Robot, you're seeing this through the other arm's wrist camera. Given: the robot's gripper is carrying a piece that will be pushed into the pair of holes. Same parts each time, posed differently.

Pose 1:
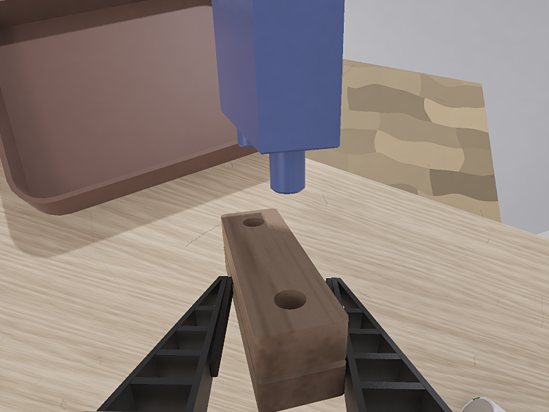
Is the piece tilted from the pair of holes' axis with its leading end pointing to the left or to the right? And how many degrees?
0.0°

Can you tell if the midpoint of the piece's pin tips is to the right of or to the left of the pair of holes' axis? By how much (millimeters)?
0.0 mm

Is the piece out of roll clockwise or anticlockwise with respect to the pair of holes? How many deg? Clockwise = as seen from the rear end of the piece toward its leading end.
0.0°
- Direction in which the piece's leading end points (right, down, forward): [0.03, 0.93, 0.36]

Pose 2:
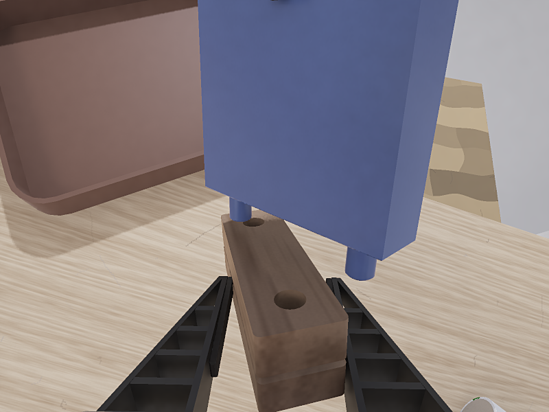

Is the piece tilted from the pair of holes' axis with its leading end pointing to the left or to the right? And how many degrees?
Left, 3.5°

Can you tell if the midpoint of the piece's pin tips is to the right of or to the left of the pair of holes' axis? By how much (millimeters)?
Right, 6.9 mm

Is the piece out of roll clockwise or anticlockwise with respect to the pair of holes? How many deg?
Anticlockwise, 29.9°
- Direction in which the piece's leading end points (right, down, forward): [-0.03, 0.94, 0.35]

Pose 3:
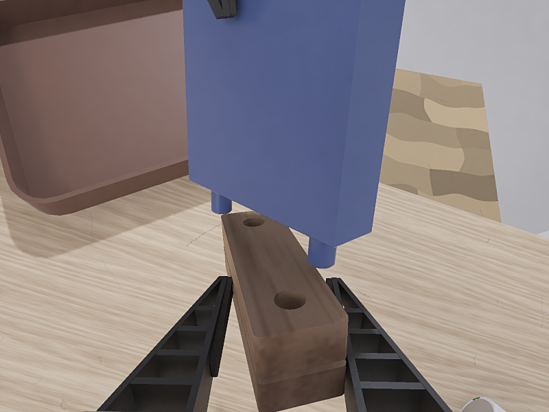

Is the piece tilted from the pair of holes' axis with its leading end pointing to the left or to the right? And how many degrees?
Left, 4.5°

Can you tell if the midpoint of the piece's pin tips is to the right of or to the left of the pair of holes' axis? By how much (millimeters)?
Left, 1.0 mm

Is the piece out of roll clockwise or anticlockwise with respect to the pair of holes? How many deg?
Anticlockwise, 27.8°
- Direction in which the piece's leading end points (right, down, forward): [-0.05, 0.94, 0.34]

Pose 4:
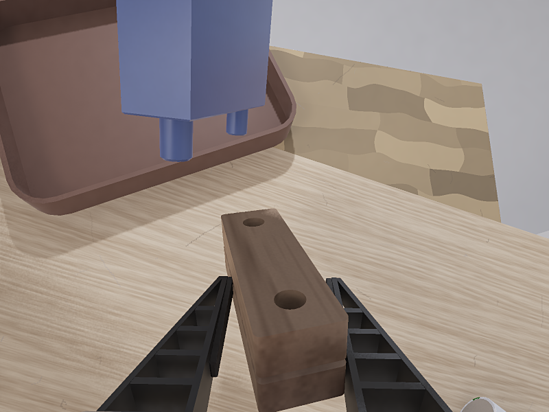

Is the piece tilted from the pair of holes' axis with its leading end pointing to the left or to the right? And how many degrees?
Left, 7.0°

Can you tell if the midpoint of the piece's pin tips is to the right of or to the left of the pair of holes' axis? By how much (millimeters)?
Left, 14.0 mm

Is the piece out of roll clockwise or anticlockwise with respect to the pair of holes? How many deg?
Clockwise, 25.2°
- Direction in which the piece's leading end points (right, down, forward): [-0.09, 0.94, 0.32]

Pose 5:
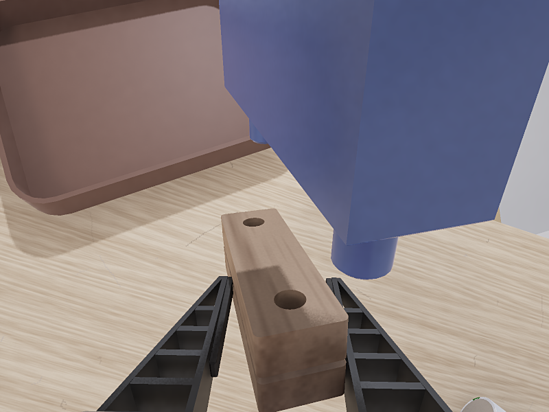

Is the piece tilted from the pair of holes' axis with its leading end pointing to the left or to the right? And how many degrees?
Left, 1.7°

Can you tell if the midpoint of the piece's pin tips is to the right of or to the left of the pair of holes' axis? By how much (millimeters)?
Right, 7.2 mm

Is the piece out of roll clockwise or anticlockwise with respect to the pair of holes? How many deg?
Anticlockwise, 1.7°
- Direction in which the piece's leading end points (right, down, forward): [0.00, 0.87, 0.49]

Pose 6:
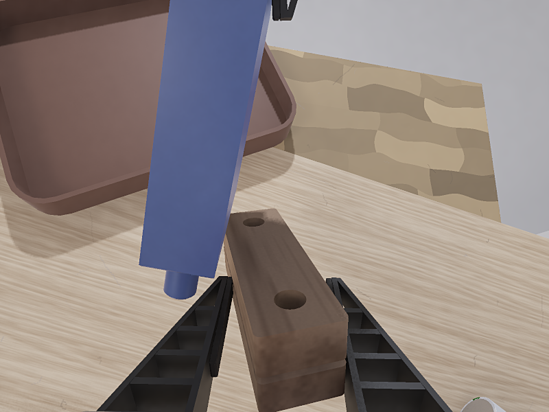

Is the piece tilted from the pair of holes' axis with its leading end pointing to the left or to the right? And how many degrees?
Left, 14.7°

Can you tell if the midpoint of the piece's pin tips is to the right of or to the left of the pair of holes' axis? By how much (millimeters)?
Left, 20.5 mm

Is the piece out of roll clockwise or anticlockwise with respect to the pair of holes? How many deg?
Clockwise, 12.1°
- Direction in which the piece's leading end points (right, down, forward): [-0.22, 0.93, 0.30]
